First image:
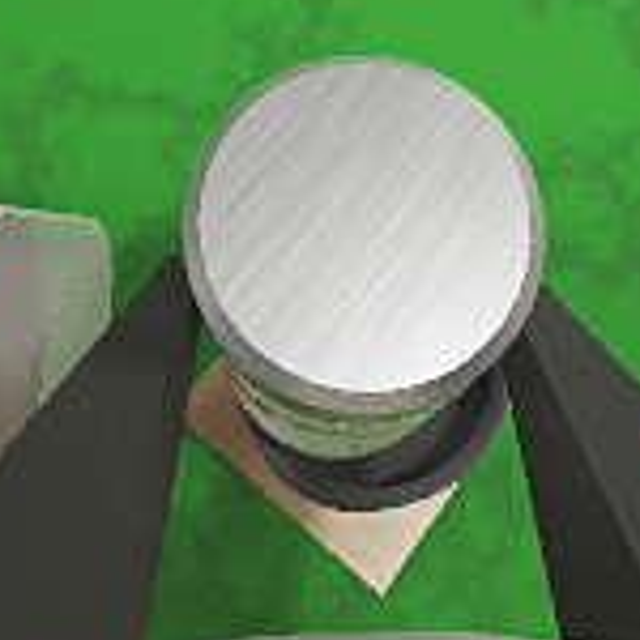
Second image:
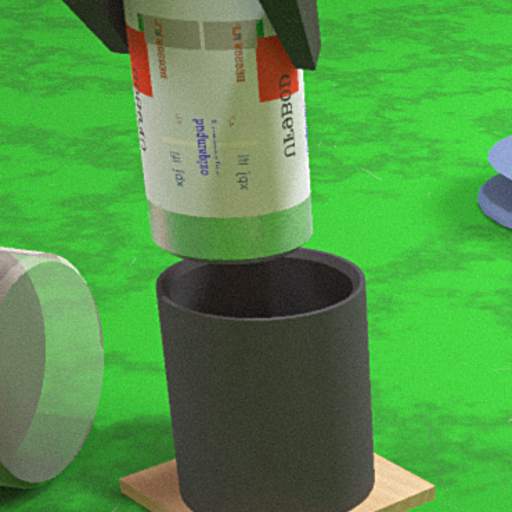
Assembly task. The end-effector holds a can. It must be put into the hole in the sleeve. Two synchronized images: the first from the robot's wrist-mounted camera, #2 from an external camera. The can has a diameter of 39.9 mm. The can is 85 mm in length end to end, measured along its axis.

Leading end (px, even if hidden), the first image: (337, 339)
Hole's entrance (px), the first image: (371, 353)
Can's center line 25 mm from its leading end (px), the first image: (342, 314)
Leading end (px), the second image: (233, 239)
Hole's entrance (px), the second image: (262, 280)
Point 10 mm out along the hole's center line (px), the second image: (259, 244)
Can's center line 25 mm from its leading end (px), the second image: (225, 143)
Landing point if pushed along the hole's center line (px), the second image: (237, 277)
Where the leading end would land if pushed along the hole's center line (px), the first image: (335, 347)

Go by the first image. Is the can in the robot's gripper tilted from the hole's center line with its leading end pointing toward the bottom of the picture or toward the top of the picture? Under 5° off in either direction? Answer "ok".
ok

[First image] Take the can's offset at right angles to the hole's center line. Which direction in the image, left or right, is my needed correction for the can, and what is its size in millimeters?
Right, 6.9 mm

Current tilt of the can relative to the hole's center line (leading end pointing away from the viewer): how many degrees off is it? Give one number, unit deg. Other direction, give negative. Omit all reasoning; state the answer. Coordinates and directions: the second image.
0
